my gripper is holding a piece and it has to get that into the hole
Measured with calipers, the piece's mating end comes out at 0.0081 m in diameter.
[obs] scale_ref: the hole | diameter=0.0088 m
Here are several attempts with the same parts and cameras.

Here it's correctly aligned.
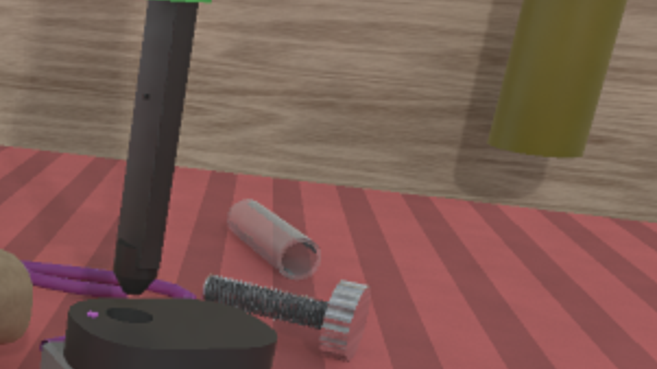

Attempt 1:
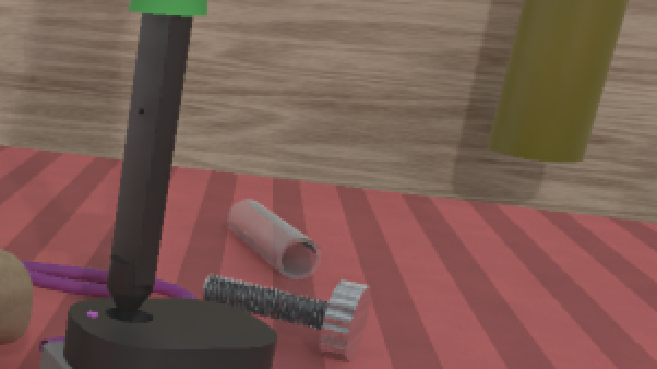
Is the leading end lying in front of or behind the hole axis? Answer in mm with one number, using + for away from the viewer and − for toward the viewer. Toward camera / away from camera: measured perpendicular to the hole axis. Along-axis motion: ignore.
-3.5

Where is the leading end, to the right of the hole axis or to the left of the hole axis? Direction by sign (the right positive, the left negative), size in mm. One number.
-0.6

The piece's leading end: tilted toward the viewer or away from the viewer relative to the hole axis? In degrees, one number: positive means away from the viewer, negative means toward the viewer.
0

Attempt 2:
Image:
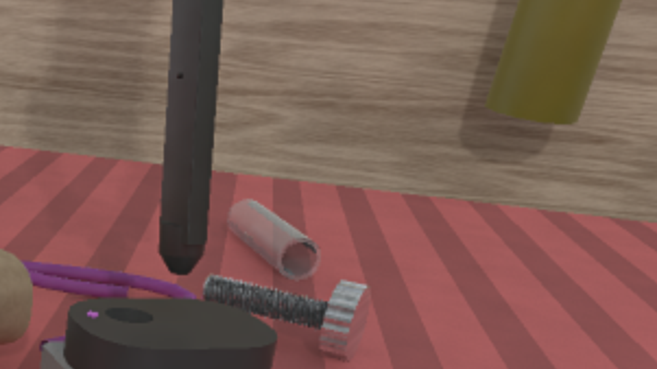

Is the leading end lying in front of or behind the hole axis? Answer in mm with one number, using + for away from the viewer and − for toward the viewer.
3.9

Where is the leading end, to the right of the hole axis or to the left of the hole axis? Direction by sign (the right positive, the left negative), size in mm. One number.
7.9

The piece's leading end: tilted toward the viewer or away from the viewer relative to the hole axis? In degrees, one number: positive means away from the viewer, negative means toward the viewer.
-5

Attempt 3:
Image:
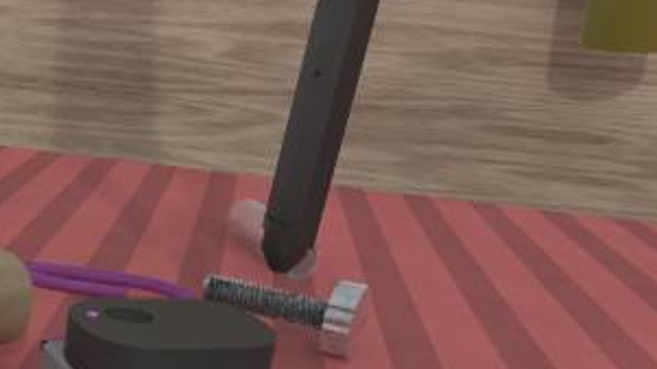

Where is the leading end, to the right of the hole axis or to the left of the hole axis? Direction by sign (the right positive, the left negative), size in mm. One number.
24.6

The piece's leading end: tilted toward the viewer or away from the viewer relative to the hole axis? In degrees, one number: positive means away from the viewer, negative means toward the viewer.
2

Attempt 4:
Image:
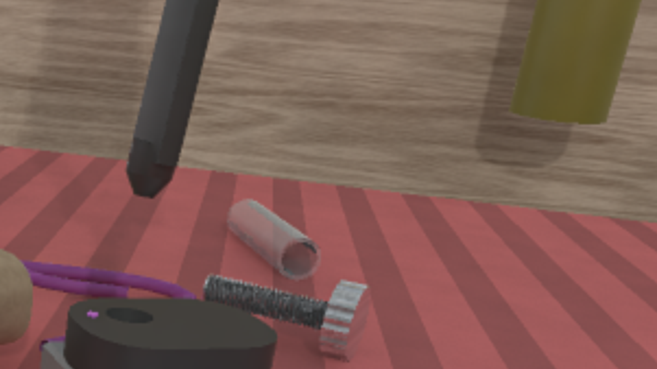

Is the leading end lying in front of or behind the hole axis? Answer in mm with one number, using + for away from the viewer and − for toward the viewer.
-4.4

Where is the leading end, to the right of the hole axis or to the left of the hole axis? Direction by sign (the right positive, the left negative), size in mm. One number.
-0.4

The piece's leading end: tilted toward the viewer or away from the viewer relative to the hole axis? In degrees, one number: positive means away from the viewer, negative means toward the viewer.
-6

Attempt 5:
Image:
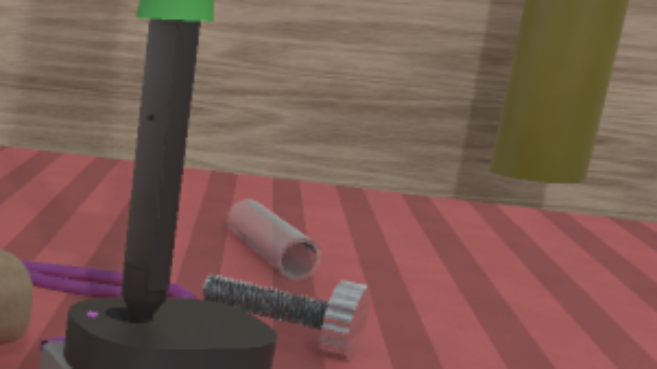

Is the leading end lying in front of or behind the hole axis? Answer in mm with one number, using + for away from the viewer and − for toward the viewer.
-3.7

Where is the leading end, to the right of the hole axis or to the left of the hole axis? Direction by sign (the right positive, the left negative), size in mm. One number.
2.2

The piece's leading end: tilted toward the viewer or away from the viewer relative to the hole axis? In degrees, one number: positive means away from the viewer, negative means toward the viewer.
-2

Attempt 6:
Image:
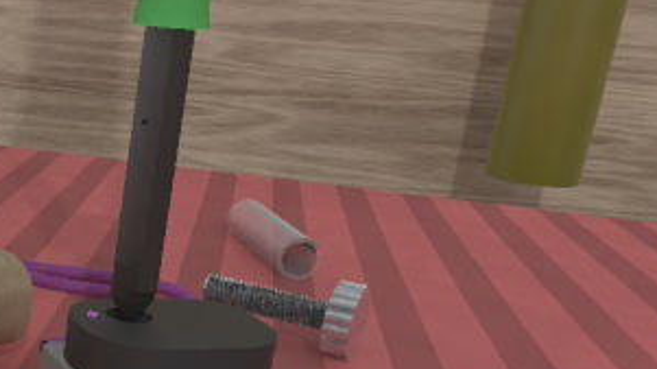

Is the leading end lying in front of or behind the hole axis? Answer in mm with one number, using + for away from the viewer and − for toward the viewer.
-0.3

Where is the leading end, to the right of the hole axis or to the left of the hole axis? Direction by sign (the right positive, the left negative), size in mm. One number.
0.1

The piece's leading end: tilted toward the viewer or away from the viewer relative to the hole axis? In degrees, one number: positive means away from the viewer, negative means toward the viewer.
0
